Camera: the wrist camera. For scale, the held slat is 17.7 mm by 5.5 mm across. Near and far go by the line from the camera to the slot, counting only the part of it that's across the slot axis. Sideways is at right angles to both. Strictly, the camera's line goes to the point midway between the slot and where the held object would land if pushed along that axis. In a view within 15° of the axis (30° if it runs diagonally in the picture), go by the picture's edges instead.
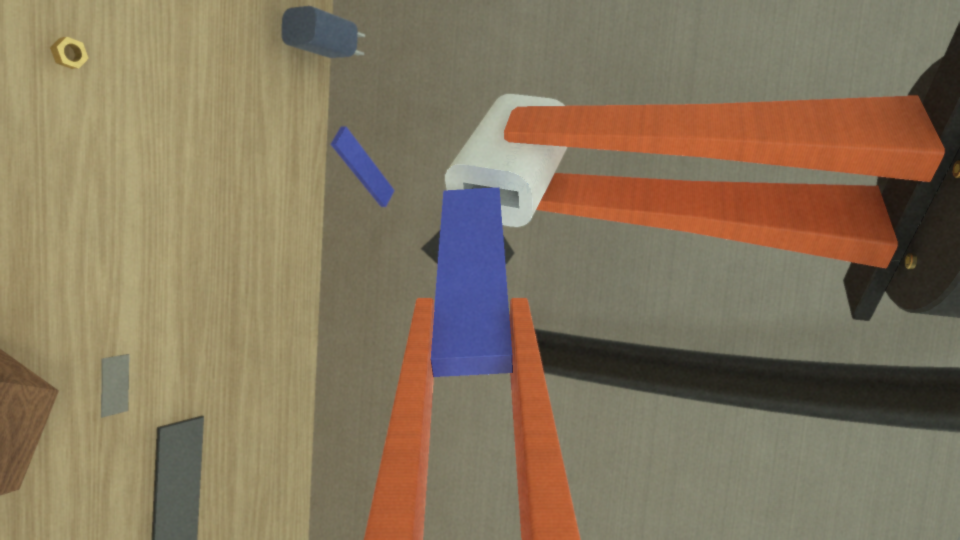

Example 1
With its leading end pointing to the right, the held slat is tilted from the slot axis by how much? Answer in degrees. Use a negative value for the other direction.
-15
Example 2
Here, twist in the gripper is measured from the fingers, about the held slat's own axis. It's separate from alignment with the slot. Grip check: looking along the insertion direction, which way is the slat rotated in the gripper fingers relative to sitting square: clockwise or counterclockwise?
Counterclockwise
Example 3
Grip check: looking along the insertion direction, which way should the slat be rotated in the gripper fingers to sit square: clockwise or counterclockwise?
Clockwise
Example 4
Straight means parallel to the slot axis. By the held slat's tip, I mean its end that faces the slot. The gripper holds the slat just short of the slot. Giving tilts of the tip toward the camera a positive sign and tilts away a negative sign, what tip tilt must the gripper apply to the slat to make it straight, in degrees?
+19°
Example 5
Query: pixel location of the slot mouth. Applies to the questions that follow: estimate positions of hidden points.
(491, 195)
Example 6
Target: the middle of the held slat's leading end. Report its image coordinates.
(472, 196)
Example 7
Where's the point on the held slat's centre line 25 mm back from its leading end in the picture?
(472, 238)
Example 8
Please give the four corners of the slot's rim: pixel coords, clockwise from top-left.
(462, 182), (518, 191), (519, 208), (465, 199)
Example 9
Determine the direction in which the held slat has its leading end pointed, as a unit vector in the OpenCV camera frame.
[-0.01, -0.57, 0.82]
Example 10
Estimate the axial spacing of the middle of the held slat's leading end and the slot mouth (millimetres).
4.3
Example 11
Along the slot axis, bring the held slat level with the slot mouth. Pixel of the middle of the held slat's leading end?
(476, 188)
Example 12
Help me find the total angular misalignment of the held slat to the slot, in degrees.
24
